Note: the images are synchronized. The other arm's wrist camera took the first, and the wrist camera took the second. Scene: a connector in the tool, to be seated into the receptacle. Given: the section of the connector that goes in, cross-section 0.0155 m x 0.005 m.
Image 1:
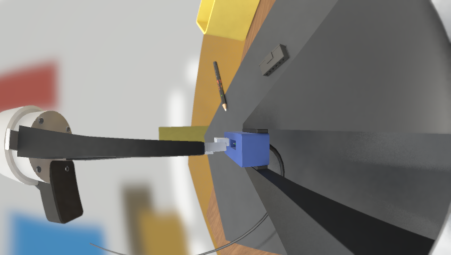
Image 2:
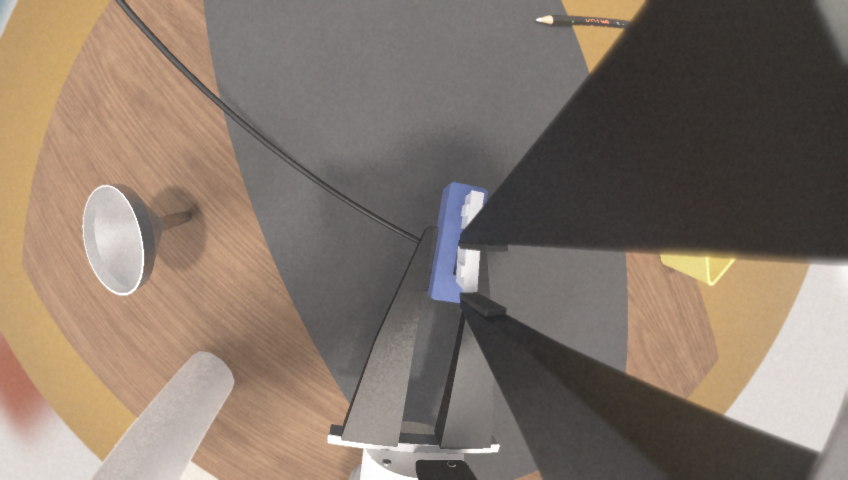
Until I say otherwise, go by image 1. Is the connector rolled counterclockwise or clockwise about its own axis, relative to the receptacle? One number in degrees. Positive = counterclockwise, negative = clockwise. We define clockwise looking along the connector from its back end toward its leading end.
9
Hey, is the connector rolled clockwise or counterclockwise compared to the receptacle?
Counterclockwise
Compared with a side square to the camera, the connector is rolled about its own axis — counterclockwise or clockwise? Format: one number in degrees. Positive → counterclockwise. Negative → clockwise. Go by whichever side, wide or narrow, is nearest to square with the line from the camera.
2
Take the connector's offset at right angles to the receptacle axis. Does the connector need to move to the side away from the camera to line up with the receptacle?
Yes
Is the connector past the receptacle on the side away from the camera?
No
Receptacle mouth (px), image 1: [232, 144]
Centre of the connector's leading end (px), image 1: [222, 146]
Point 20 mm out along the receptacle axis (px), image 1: [201, 145]
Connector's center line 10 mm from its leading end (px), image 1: [206, 147]
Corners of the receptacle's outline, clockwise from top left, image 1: [230, 138], [235, 140], [235, 150], [230, 147]
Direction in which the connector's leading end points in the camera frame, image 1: [0.96, -0.02, 0.29]
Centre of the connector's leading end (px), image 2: [462, 263]
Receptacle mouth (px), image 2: [461, 258]
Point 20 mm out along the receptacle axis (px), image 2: [475, 261]
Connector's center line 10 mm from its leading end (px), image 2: [468, 268]
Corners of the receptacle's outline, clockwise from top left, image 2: [458, 239], [470, 241], [464, 276], [452, 275]
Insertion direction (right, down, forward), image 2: [-0.15, 0.00, 0.99]
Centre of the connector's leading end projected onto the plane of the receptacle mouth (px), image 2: [458, 262]
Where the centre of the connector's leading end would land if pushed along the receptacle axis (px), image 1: [233, 146]
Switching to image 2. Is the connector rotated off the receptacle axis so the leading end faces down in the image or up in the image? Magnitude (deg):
7° up
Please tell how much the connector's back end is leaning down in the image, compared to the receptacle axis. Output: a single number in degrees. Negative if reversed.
7
